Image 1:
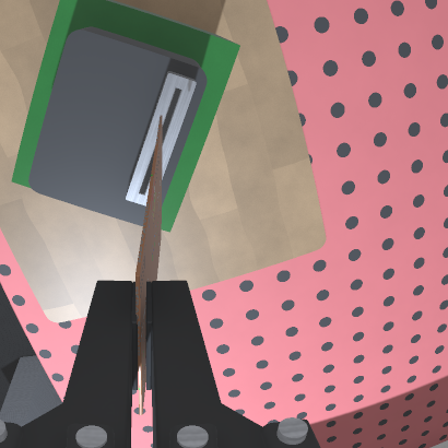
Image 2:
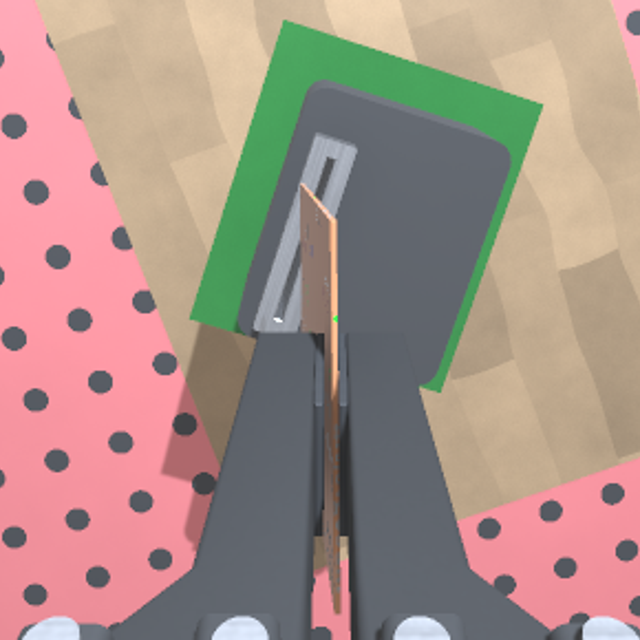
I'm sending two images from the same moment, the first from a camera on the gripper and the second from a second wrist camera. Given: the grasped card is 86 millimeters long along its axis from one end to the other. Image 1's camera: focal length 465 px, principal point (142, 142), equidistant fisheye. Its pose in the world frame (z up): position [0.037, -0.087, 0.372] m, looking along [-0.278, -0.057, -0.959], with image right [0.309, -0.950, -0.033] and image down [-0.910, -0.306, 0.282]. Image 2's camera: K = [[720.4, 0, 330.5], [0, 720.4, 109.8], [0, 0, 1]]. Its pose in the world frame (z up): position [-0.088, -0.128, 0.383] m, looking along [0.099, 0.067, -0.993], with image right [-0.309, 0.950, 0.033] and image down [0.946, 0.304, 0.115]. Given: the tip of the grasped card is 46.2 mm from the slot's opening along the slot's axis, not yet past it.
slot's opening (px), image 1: (159, 143)
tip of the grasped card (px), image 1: (160, 180)
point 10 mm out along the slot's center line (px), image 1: (159, 149)
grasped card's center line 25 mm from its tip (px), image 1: (156, 216)
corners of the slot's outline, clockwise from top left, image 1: (176, 87), (181, 89), (144, 194), (139, 193)
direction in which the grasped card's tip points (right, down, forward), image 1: [0.09, -0.42, 0.90]
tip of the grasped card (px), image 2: (302, 288)
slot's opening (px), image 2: (304, 240)
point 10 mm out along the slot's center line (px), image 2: (304, 249)
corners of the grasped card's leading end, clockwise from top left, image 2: (300, 188), (303, 188), (305, 388), (302, 388)
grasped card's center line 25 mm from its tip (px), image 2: (308, 311)
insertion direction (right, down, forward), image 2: [-0.03, -0.12, 0.99]
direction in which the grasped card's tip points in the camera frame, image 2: [-0.09, 0.04, 1.00]
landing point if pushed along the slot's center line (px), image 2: (303, 236)
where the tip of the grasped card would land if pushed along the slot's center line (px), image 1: (160, 145)
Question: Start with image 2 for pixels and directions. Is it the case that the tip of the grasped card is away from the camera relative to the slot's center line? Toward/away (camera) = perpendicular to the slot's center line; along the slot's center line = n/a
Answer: no
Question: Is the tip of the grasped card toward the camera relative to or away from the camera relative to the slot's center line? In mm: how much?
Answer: 1.3 mm toward
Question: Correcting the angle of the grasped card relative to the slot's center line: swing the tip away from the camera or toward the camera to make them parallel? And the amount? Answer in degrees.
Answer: 9° toward
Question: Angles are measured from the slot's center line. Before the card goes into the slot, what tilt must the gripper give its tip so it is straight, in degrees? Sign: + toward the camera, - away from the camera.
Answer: +9°
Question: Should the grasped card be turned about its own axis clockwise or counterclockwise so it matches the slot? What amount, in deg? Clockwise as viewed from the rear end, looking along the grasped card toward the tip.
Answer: 18° clockwise
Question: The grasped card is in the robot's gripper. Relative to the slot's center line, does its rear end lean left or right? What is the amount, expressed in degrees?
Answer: 3° right
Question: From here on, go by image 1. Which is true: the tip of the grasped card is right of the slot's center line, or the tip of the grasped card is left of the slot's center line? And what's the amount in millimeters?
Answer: 0.2 mm right
